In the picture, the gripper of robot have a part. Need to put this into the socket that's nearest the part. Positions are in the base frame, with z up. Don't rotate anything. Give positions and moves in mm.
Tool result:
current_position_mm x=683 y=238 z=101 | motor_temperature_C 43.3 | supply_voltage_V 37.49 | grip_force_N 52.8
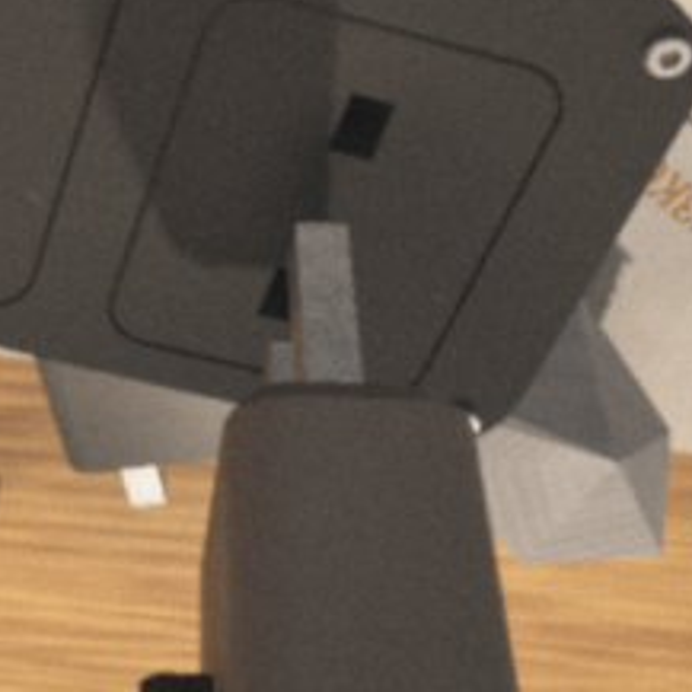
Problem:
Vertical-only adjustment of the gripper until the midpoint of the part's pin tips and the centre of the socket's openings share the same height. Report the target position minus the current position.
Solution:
x=0 y=0 z=-13
